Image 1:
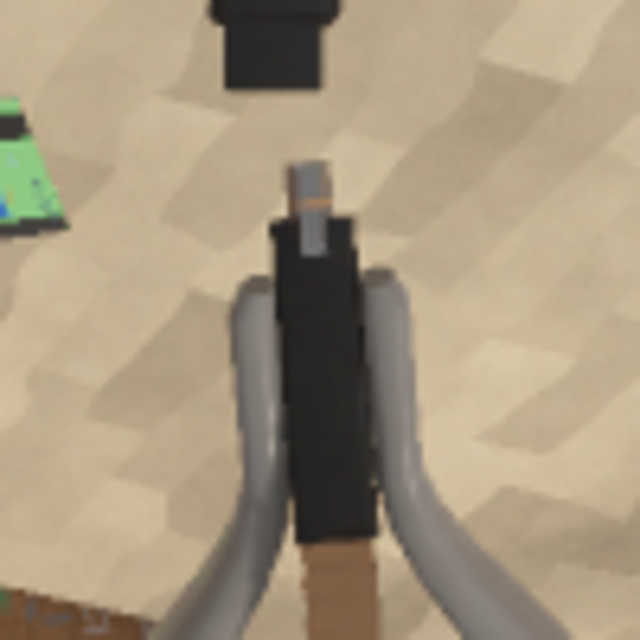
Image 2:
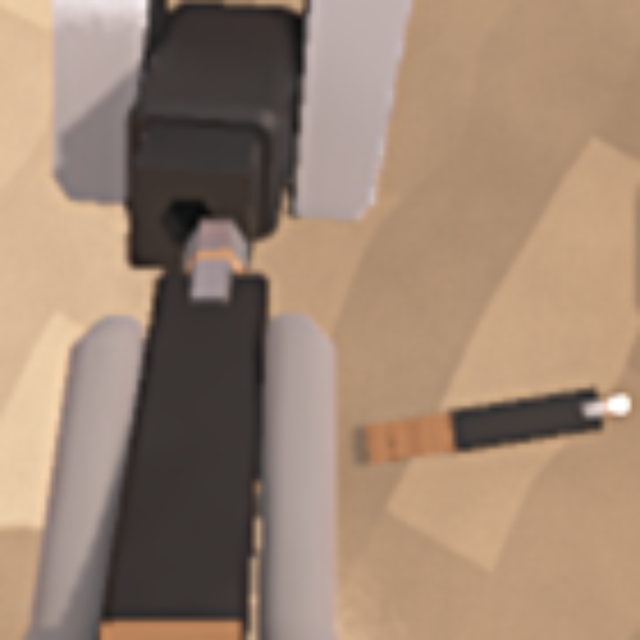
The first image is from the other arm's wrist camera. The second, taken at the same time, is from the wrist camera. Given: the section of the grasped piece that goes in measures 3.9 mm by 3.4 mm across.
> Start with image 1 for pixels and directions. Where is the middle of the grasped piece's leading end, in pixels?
(307, 162)

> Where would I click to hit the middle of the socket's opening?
(272, 90)

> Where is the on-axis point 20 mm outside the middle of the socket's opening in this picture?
(271, 321)

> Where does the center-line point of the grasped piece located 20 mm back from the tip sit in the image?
(325, 396)

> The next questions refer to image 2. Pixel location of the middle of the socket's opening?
(188, 222)

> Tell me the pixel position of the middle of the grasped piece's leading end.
(217, 243)

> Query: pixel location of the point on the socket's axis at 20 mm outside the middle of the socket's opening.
(129, 415)

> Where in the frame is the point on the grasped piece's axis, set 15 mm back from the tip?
(199, 405)

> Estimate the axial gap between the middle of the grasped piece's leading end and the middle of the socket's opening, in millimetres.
6.2

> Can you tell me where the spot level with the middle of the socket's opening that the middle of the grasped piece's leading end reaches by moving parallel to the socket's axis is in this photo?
(231, 191)

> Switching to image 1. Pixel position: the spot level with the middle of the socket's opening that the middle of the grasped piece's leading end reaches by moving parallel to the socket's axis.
(307, 89)

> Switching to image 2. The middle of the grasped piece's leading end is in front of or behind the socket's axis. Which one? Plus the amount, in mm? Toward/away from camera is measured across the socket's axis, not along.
3.2 mm in front

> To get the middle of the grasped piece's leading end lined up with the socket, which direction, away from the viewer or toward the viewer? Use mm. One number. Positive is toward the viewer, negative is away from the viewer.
-3.2

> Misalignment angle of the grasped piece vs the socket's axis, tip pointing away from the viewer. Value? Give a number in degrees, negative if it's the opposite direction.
-1
